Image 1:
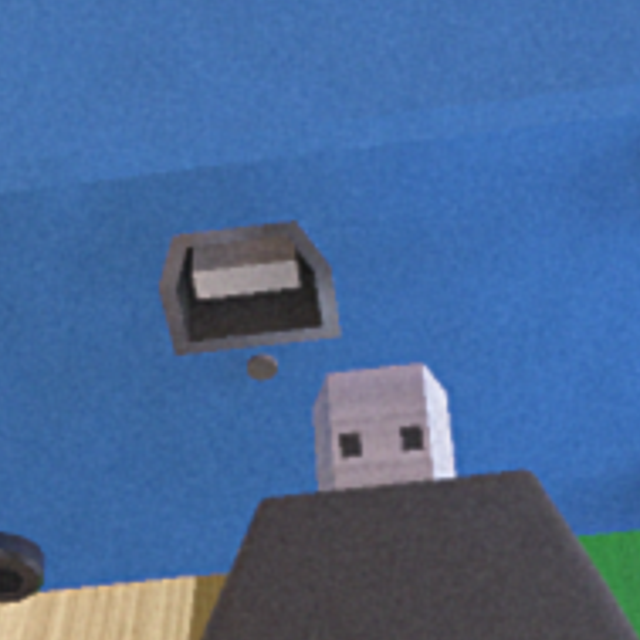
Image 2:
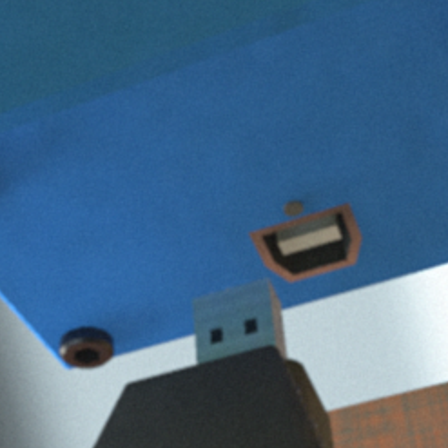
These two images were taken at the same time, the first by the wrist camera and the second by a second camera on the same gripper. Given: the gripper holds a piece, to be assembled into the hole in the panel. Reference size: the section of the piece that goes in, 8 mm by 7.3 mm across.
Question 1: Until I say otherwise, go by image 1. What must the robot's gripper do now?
Tilt the piece's back end 3° towards the camera, pivoting on its tip. Move the piece 0.0077 m left and 0.0027 m towards the camera. Then guide it straight in.

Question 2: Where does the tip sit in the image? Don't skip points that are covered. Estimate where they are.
[379, 404]

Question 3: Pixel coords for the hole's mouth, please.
[246, 288]

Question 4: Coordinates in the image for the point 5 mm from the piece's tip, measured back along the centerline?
[385, 470]

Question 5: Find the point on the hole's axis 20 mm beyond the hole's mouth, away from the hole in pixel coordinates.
[253, 540]

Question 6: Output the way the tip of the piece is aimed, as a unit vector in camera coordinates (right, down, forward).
[-0.04, -0.84, 0.54]

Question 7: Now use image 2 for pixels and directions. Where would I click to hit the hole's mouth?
[310, 246]

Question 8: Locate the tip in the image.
[241, 307]

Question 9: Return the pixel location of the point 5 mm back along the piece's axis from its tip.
[245, 346]

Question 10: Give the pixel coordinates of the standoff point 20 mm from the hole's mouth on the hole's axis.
[336, 406]

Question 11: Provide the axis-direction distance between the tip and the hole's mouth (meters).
0.0079 m

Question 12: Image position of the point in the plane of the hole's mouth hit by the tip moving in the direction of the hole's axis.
[234, 247]

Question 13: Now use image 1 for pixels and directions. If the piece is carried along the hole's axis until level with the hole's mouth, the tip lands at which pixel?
[372, 313]

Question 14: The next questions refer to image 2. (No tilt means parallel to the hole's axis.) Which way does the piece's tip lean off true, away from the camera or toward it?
Away

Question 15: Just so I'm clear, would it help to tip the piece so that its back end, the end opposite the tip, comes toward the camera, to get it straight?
No

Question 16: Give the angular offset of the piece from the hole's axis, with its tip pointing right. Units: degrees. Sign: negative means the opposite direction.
1
